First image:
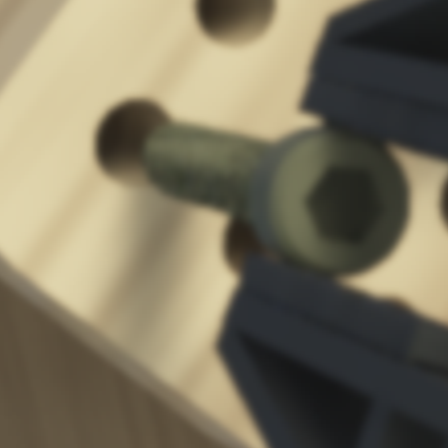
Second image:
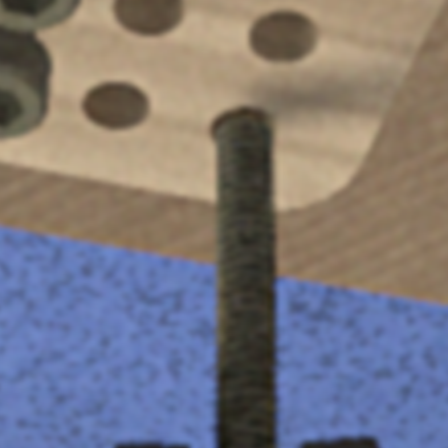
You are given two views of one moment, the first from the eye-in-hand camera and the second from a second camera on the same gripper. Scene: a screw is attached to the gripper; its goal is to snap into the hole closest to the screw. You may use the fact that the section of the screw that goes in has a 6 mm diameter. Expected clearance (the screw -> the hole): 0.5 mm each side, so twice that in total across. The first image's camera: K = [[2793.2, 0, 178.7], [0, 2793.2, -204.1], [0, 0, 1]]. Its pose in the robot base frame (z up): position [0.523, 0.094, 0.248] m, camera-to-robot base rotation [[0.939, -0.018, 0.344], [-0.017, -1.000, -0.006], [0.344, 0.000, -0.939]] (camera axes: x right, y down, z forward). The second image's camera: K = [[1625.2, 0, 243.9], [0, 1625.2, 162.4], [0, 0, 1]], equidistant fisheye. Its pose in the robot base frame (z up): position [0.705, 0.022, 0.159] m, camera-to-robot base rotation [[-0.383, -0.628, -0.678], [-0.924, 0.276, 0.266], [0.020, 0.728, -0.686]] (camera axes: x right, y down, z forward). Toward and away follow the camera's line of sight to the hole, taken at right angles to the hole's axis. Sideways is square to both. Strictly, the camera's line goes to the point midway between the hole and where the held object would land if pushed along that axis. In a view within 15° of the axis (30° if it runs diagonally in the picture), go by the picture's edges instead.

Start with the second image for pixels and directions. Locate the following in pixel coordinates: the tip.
x=245, y=132

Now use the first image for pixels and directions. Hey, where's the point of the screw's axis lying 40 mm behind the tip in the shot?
x=330, y=200

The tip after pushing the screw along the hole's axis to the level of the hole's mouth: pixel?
x=165, y=154

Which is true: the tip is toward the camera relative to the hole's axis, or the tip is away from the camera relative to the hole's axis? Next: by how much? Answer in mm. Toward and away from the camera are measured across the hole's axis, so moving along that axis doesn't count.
away, 2.6 mm

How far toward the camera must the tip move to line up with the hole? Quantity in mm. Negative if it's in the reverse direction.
2.6

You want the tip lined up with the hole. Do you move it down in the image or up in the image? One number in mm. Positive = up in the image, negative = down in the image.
0.1

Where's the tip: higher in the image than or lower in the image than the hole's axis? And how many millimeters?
lower, 0.1 mm

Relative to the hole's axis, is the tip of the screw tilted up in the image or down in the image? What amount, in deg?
down, 1.0 deg

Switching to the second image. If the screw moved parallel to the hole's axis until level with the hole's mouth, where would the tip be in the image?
x=244, y=112

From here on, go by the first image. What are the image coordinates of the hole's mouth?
x=136, y=142

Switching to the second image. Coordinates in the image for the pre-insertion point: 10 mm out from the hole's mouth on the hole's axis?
x=245, y=203

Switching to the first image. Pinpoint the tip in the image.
x=177, y=158

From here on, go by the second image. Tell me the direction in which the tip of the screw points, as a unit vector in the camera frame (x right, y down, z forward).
[0.00, -0.81, 0.59]

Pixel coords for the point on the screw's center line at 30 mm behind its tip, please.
x=246, y=398

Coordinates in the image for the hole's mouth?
x=243, y=130

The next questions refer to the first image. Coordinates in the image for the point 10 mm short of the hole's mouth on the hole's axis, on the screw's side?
x=180, y=158

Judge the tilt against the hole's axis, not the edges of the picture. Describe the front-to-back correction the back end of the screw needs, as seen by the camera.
Leaning away from the camera

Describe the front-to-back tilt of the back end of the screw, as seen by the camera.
Leaning toward the camera
